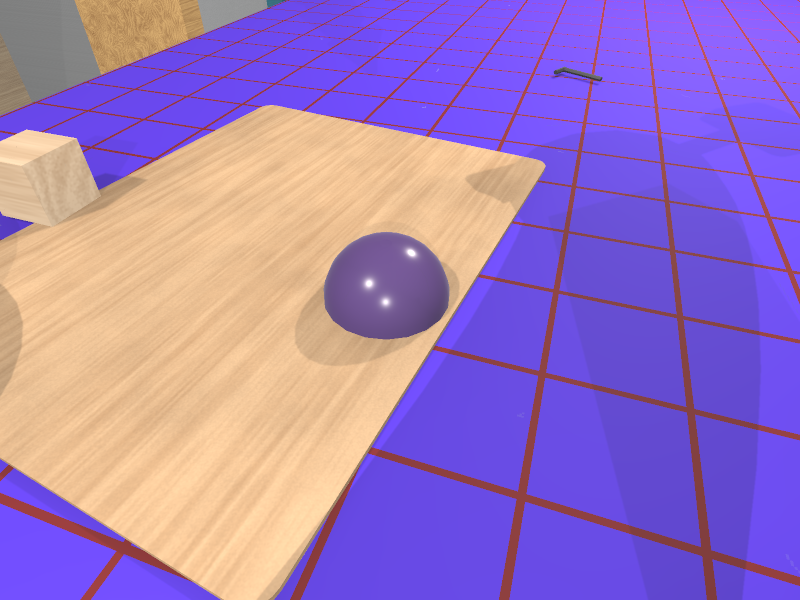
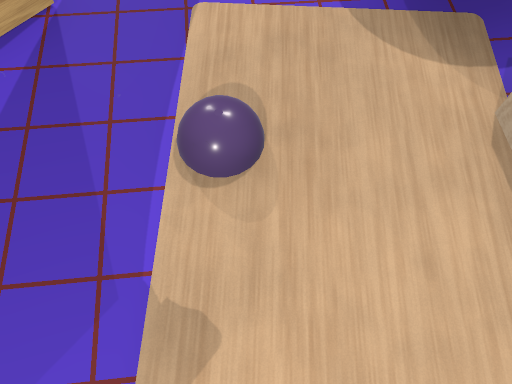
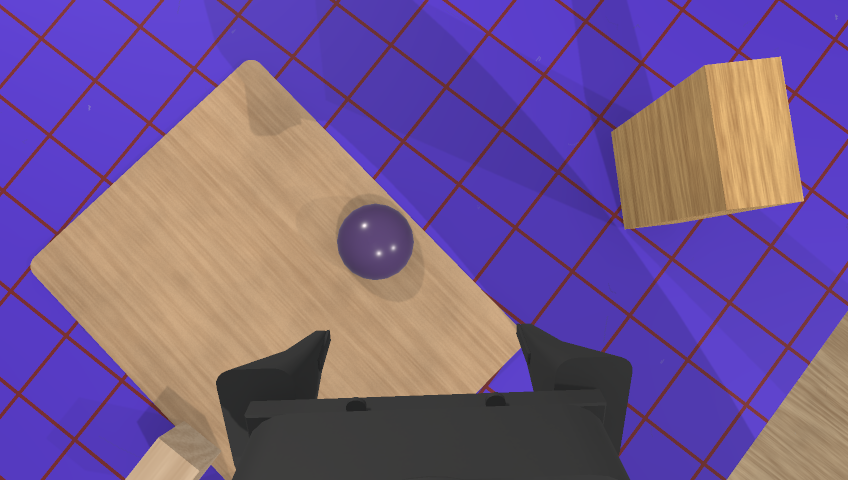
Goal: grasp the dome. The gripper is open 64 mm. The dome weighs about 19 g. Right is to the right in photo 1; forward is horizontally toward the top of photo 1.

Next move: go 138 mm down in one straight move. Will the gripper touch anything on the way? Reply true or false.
false
